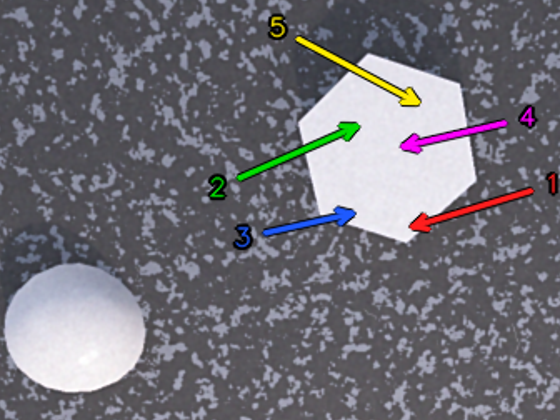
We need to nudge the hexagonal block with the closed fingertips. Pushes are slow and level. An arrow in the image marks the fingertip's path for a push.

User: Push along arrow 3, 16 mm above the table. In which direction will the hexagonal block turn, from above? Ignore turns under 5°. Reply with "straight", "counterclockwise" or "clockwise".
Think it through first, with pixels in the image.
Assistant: The push goes from (265, 232) to (351, 213).
In the image, it goes mostly right.
The center of mass is at (387, 152).
The push's line passes below the center of mass.
Pushing right, below the center of mass, turns it counterclockwise.
Answer: counterclockwise
